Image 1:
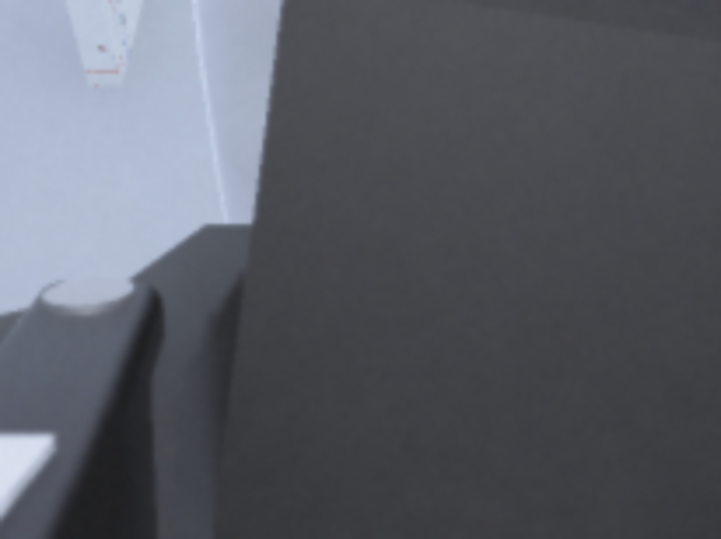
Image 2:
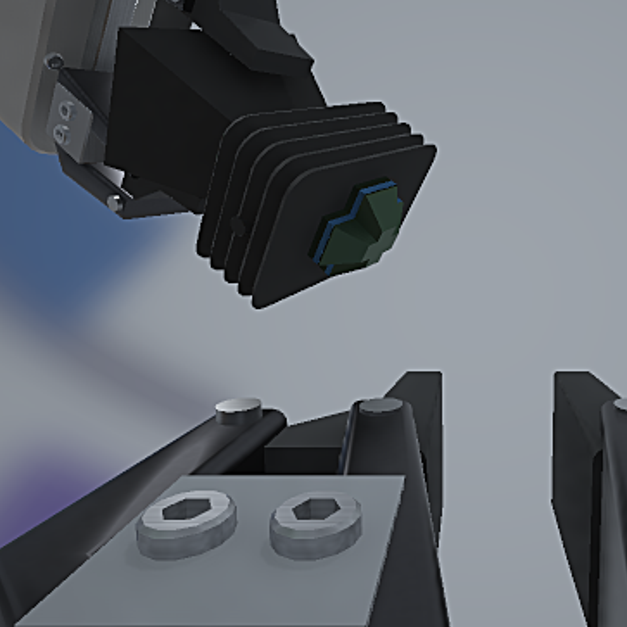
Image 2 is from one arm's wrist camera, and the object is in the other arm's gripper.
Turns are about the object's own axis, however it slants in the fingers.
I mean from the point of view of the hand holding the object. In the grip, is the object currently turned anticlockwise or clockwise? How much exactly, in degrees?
8.8 deg clockwise
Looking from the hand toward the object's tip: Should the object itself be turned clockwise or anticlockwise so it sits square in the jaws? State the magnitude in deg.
8.8 deg anticlockwise
